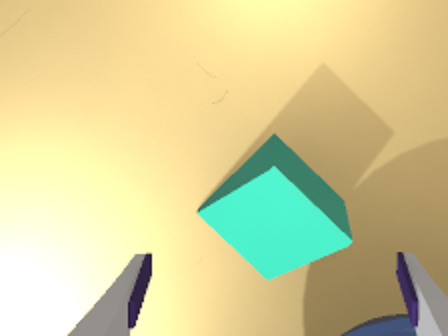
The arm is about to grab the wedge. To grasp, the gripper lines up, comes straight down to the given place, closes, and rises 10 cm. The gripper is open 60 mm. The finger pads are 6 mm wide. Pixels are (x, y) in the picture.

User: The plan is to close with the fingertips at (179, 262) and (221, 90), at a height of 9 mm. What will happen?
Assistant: The fingers miss it, and close on air.
